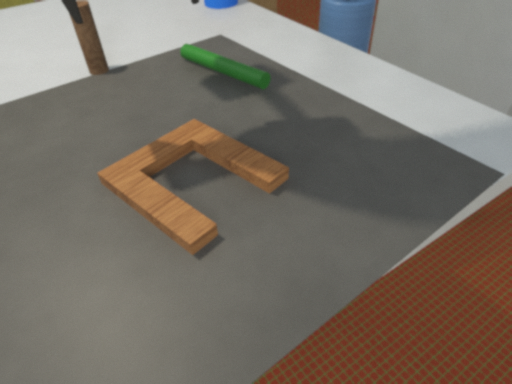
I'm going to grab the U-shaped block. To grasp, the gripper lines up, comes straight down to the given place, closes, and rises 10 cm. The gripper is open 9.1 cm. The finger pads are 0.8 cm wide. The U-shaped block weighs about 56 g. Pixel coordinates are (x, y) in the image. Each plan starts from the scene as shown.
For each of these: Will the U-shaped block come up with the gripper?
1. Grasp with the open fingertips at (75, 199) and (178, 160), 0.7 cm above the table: Yes.
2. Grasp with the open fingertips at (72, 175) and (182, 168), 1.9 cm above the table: No.
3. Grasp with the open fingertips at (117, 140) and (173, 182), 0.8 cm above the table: Yes.
